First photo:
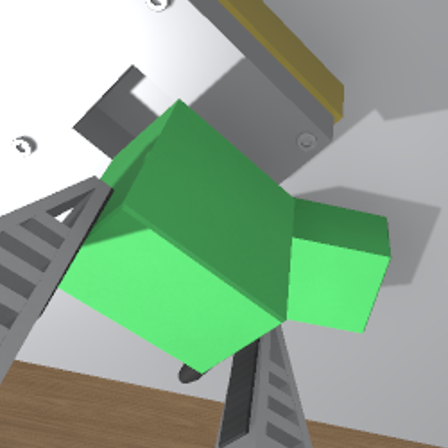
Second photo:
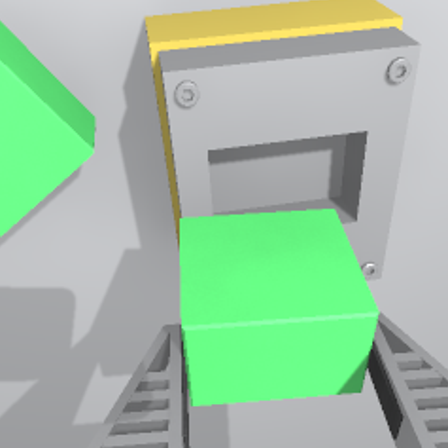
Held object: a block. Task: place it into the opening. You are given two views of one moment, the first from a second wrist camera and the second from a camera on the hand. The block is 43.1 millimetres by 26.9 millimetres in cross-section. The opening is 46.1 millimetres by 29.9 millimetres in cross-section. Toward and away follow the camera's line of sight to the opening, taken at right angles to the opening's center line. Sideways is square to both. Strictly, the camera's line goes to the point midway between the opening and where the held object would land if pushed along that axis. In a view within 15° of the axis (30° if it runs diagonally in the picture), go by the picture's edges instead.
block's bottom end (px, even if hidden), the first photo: (207, 177)
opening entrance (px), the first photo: (163, 149)
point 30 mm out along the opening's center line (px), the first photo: (124, 205)
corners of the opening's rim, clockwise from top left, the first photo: (132, 63), (252, 169), (190, 221), (71, 127)
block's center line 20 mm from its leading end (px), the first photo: (192, 223)
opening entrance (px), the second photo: (287, 188)
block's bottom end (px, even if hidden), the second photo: (256, 252)
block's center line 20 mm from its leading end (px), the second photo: (265, 295)
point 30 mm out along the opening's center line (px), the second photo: (315, 245)
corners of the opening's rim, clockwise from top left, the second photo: (207, 150), (367, 131), (356, 221), (215, 241)
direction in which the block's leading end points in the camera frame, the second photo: [-0.09, -0.67, 0.73]
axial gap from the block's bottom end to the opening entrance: 13.7 mm
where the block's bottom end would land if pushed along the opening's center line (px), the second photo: (248, 227)
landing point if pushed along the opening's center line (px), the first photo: (219, 154)

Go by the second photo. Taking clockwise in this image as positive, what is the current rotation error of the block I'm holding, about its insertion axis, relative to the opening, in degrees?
+2°

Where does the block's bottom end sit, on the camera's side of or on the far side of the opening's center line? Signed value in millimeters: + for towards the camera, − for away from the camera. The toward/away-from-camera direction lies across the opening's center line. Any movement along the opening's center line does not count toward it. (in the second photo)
-6.7

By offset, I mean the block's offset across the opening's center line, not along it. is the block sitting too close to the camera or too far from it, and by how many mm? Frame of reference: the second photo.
too far from the camera, 6.7 mm

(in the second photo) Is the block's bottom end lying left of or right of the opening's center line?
left

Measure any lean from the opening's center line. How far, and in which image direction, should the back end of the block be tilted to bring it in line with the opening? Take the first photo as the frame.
4° to the left
